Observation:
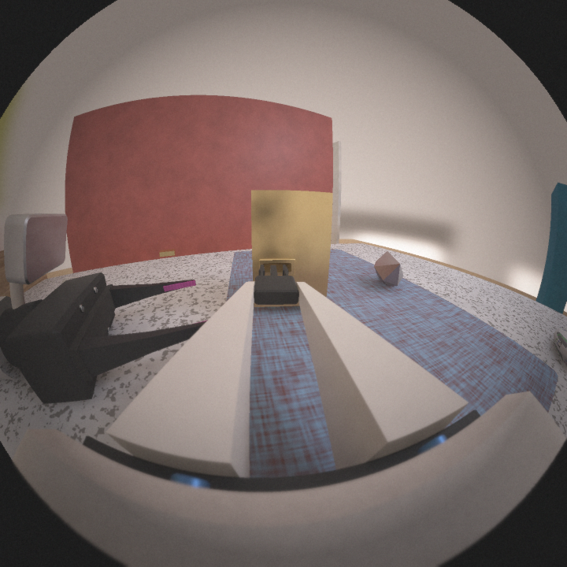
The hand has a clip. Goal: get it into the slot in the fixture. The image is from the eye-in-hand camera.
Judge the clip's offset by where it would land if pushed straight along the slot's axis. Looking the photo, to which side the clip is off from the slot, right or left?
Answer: Left

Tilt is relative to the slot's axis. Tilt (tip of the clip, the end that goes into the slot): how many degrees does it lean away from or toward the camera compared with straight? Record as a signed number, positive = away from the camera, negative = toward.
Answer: -3°

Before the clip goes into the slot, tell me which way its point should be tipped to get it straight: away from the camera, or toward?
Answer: Away

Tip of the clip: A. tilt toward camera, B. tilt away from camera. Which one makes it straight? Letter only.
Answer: B
